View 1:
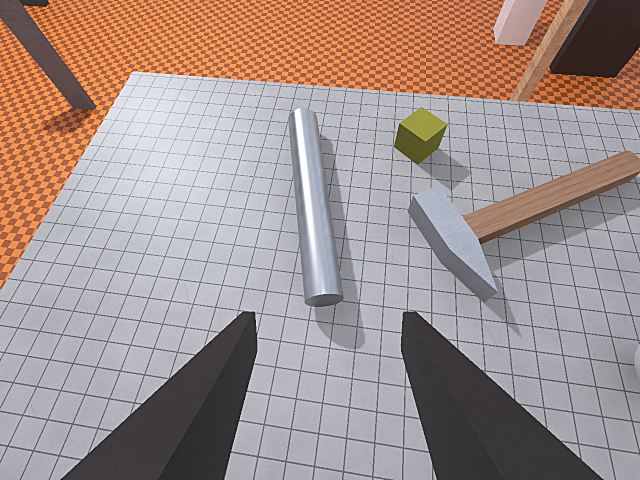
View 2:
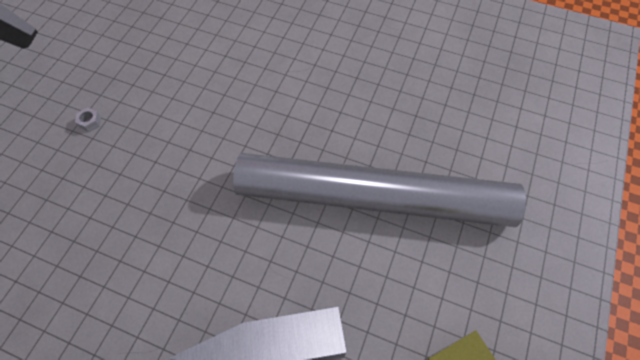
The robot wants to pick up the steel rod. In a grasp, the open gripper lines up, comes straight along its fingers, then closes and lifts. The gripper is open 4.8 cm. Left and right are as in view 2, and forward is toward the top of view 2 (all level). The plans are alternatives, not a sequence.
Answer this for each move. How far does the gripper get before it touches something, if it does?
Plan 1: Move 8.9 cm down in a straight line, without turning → All the way
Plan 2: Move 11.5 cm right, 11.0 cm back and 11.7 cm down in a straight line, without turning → All the way
